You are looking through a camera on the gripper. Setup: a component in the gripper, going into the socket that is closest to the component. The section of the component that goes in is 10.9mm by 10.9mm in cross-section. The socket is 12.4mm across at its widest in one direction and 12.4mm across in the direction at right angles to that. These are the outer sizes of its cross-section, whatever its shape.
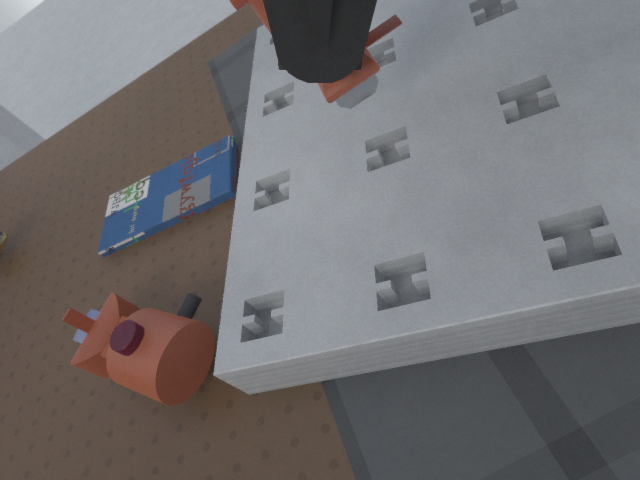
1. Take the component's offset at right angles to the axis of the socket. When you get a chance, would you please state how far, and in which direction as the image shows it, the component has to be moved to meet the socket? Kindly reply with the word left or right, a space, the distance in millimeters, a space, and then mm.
left 0.6 mm
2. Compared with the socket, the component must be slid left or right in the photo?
Left
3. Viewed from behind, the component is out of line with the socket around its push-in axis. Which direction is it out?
Counterclockwise
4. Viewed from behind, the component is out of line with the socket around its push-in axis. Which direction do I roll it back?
Clockwise
